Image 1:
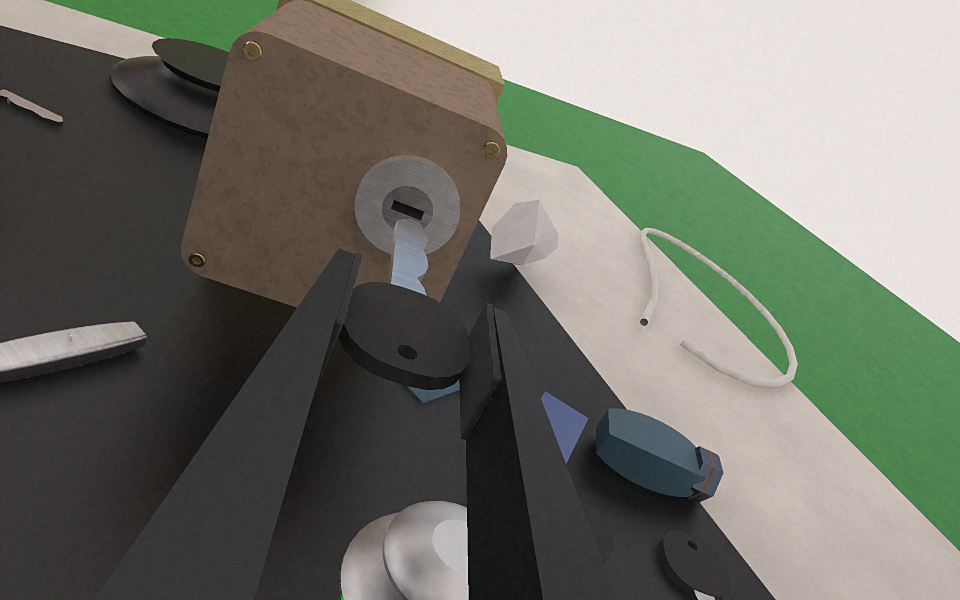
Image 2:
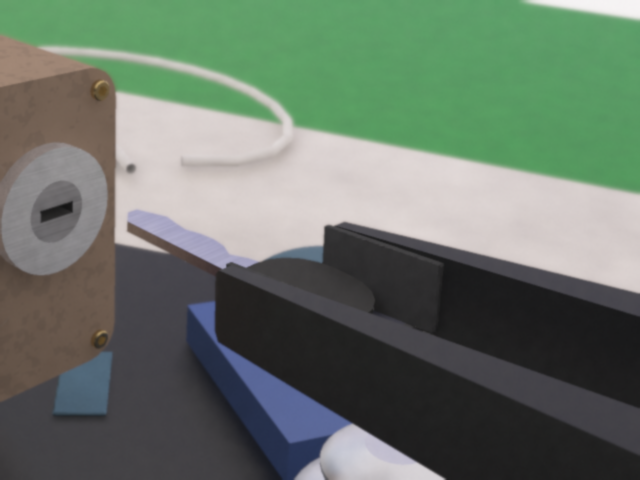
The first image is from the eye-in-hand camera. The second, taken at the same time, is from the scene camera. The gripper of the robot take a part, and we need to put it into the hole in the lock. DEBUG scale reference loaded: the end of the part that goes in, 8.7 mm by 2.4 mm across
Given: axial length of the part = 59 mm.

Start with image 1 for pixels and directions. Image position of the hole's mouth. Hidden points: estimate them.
(407, 210)

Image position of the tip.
(412, 224)

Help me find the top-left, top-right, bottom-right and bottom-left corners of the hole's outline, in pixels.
(394, 199), (424, 211), (420, 220), (390, 208)

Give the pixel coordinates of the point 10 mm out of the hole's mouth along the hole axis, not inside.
(405, 224)

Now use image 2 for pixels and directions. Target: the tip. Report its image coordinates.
(131, 215)

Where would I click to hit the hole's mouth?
(56, 211)

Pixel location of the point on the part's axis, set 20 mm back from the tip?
(202, 250)

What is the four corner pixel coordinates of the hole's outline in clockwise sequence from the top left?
(40, 211), (72, 200), (72, 212), (40, 223)

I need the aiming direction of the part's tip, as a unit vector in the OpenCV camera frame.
[-0.79, -0.36, 0.49]

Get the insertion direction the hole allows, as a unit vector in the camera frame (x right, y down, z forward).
[-0.78, -0.31, 0.54]

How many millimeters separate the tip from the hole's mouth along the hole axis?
24.5 mm

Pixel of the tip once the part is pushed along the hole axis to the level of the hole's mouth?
(55, 182)

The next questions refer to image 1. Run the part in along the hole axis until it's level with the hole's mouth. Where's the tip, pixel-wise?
(416, 188)

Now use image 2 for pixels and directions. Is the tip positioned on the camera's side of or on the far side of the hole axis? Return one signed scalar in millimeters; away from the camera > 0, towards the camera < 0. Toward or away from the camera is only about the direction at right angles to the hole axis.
-4.0

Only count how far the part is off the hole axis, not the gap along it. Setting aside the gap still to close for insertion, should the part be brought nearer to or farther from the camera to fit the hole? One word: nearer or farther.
farther

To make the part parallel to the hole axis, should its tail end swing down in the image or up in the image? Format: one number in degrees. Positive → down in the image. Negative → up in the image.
-2

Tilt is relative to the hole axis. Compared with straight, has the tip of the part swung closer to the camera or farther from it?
closer

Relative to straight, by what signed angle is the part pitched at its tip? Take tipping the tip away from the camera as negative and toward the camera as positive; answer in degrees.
+4°

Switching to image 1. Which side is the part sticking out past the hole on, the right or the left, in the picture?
right

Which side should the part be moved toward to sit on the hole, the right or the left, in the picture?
left

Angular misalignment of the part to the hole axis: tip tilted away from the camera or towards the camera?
towards

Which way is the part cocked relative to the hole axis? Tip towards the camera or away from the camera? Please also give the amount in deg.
towards, 4 deg
